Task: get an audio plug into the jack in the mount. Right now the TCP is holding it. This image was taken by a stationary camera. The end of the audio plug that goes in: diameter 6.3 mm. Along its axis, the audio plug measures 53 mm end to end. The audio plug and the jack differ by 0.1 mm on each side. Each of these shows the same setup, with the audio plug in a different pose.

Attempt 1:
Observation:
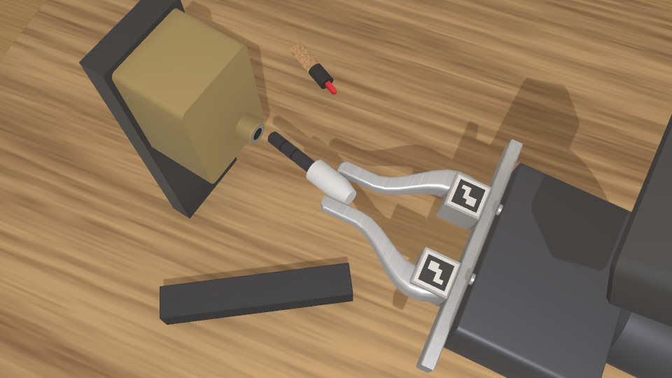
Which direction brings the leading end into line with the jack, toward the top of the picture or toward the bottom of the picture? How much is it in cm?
down, 0.24 cm
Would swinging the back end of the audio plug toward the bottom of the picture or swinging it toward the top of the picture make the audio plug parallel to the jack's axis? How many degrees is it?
up, 7°
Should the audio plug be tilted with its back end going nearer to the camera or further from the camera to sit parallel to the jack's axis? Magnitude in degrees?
further, 11°

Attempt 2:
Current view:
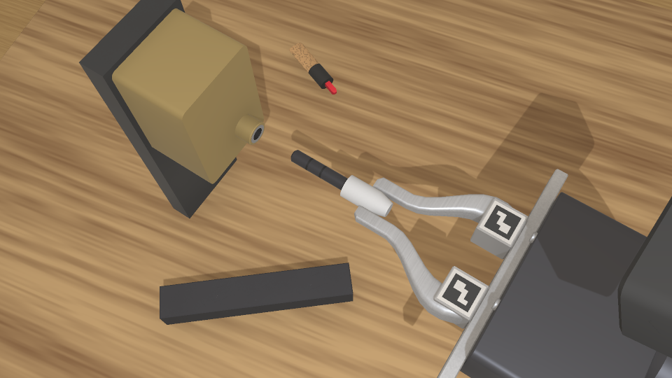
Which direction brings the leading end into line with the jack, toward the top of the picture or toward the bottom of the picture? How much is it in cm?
0.00 cm
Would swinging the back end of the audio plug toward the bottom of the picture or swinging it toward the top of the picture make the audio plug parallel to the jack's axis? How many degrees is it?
0°
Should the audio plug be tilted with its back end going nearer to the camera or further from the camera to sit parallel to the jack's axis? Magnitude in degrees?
0°

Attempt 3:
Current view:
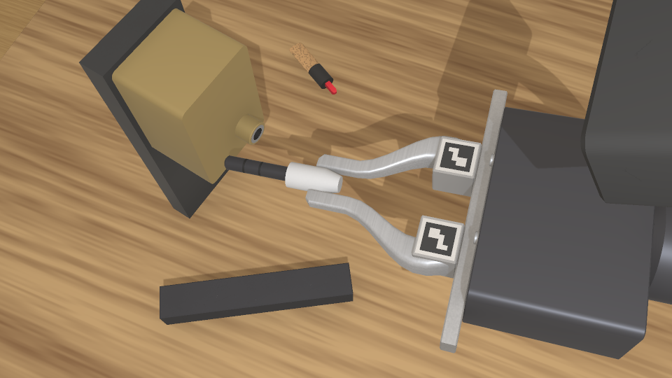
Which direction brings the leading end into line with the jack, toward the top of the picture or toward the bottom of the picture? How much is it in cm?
up, 1.85 cm
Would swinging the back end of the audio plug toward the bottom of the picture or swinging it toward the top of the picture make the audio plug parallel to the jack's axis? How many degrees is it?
down, 19°

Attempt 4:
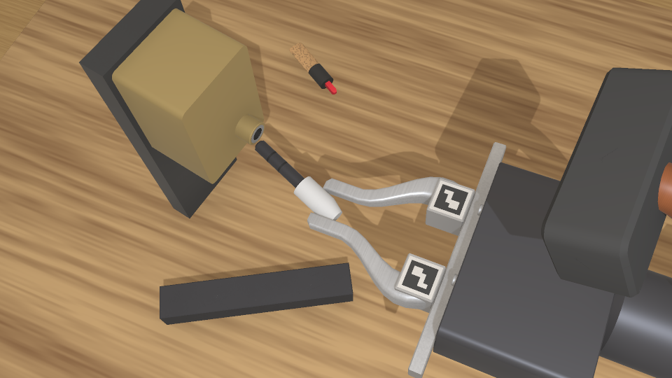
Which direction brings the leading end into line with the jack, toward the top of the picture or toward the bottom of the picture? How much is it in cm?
up, 0.41 cm
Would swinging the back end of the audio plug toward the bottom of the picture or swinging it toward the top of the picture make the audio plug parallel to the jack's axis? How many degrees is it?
up, 12°

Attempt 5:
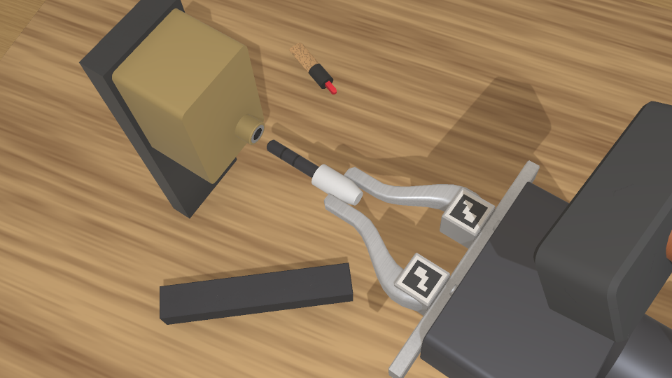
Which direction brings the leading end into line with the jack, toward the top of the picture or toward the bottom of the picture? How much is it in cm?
up, 0.15 cm
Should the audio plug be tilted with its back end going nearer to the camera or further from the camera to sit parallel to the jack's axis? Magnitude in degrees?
further, 5°
